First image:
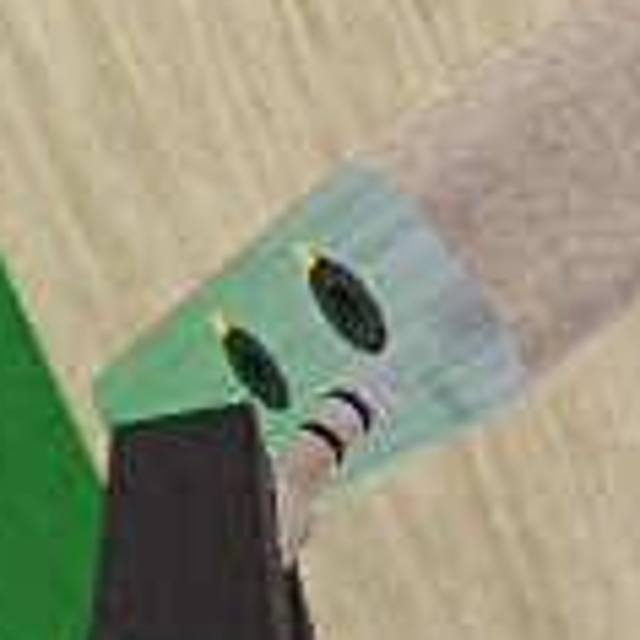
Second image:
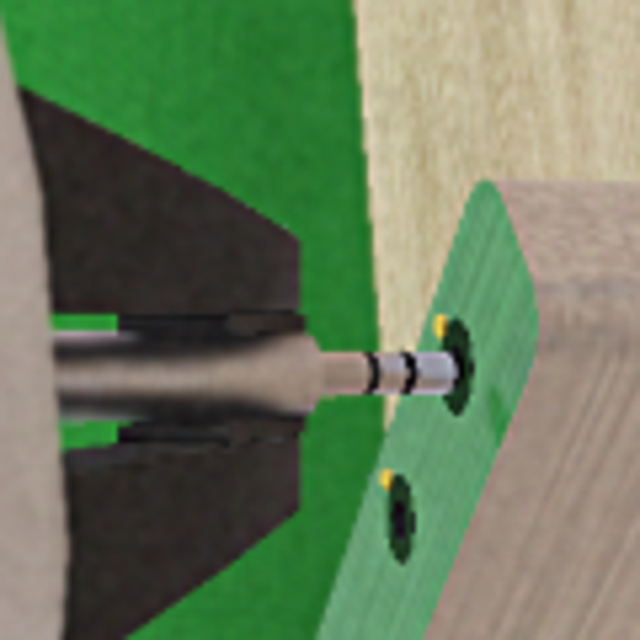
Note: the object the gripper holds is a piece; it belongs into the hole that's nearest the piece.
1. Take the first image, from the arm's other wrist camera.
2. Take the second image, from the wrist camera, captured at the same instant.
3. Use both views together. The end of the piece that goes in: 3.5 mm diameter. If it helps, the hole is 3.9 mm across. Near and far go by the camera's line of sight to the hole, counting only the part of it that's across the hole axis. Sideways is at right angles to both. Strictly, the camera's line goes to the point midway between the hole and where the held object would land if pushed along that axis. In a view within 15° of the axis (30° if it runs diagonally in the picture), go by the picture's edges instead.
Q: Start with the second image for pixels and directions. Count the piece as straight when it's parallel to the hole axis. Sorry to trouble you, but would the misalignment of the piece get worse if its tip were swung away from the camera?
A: Yes
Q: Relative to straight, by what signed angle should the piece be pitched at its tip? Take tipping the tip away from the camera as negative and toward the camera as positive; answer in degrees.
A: +16°
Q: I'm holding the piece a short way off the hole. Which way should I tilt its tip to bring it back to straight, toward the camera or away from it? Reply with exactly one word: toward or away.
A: toward
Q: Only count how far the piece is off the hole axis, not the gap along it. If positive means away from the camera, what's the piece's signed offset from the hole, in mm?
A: -6.9 mm
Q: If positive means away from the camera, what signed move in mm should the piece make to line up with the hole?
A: +6.9 mm
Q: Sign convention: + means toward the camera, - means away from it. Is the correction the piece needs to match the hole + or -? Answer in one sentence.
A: The correction is -.
